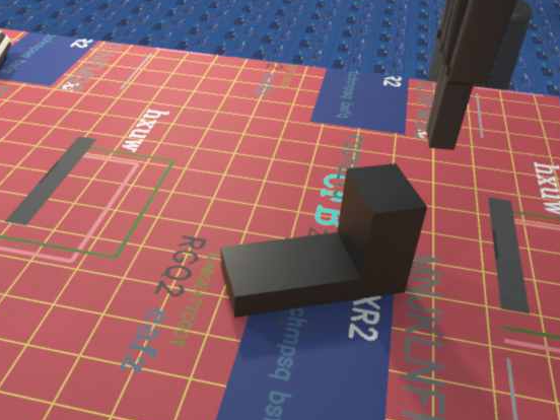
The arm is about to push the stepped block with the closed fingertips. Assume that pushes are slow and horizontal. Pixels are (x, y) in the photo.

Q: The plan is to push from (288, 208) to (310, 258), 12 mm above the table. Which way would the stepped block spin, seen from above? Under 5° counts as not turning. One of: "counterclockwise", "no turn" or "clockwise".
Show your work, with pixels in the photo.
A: In the photo, it goes mostly down.
The center of mass is at (341, 248). Projected to the push's height, it's at (339, 260).
The push's line passes left of the center of mass.
Pushing down, left of the center of mass, turns it counterclockwise.
Answer: counterclockwise
